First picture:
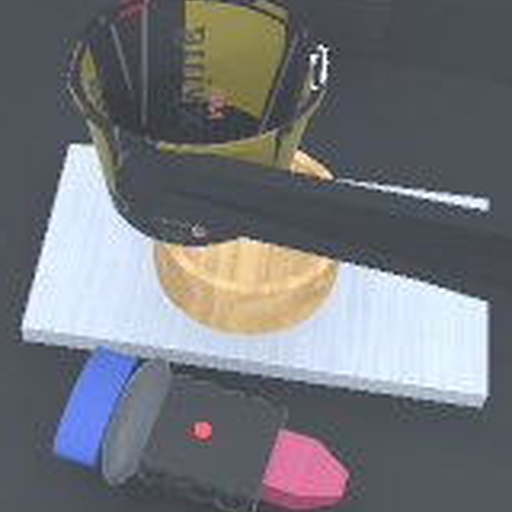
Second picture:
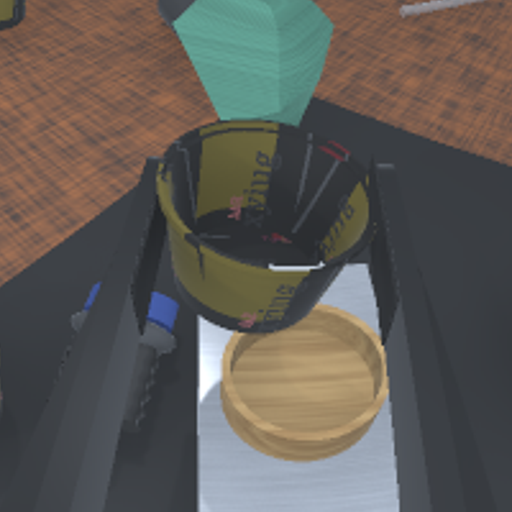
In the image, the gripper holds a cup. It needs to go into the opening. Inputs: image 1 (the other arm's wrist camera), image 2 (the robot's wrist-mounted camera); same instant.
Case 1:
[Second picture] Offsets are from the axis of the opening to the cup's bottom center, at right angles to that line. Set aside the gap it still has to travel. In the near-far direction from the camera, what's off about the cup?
It's too far from the camera.
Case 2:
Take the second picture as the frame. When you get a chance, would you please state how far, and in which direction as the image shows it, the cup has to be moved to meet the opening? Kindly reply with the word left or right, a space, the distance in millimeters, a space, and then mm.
right 19 mm
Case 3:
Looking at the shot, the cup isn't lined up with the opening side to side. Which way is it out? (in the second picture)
Left
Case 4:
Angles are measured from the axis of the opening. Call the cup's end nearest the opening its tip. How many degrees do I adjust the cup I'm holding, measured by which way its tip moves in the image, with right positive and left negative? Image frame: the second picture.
6°
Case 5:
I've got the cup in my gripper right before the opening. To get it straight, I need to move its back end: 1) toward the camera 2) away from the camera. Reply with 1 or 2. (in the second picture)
1
